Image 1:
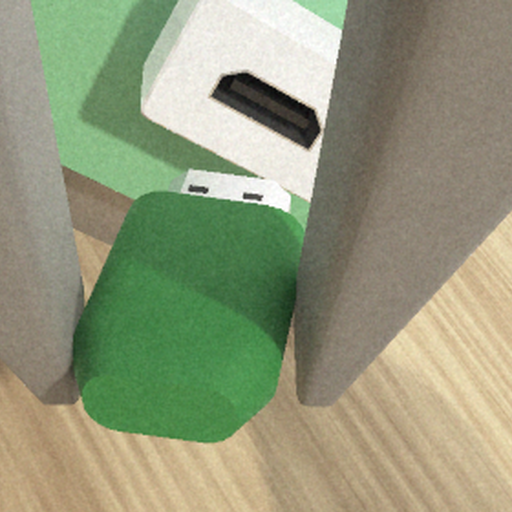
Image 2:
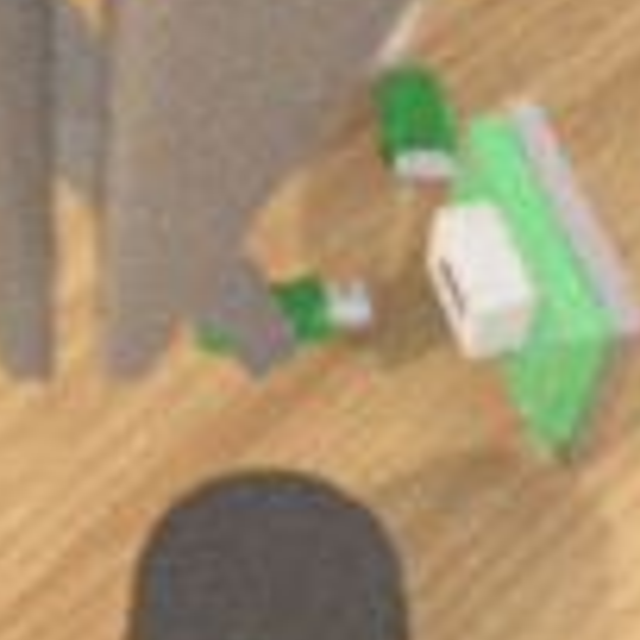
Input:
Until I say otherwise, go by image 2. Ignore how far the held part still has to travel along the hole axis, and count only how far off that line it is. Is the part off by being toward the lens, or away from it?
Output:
Away from the lens, 5.7 mm.
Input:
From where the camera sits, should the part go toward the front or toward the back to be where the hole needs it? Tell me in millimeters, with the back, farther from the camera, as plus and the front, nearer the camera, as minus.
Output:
-5.7 mm
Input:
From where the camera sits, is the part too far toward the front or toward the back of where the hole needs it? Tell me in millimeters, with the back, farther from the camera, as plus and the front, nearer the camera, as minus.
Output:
+5.7 mm
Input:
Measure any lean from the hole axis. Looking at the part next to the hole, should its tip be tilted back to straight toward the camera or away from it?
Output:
Its tip should be tilted back away from the camera.
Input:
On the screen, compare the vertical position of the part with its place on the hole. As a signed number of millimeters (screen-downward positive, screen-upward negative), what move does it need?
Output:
+1.0 mm
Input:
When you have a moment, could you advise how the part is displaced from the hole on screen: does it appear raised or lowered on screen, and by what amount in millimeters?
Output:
Raised, 1.0 mm
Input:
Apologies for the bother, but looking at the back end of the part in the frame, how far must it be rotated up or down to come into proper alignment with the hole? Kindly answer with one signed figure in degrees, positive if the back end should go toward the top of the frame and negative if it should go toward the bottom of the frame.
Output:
-4°
